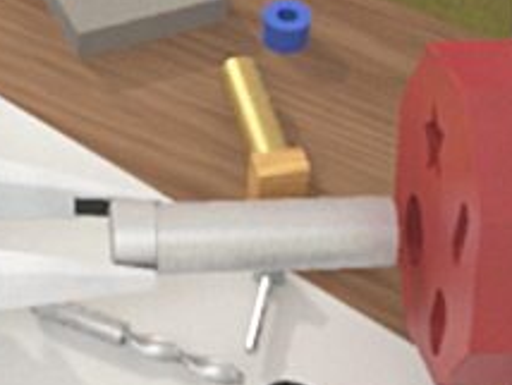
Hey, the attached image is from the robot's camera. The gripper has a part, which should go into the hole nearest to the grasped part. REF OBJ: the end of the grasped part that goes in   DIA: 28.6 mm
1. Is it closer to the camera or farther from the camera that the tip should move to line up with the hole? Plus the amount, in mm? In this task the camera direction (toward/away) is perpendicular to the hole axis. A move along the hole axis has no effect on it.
Can't tell exactly from this view: somewhere between 8.0 mm closer and 9.0 mm farther. I'd look again from closer, or from another side.

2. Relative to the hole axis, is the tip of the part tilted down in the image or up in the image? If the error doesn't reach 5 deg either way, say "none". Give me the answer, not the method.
none
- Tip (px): (389, 230)
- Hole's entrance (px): (414, 230)
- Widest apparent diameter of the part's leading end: 71 px
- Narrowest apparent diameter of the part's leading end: 16 px
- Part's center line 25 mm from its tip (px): (328, 233)
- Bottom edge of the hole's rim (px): (415, 266)
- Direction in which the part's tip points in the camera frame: [1.00, -0.03, 0.08]
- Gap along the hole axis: 9.9 mm
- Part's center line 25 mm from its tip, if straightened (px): (328, 232)
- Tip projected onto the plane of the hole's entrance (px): (414, 230)
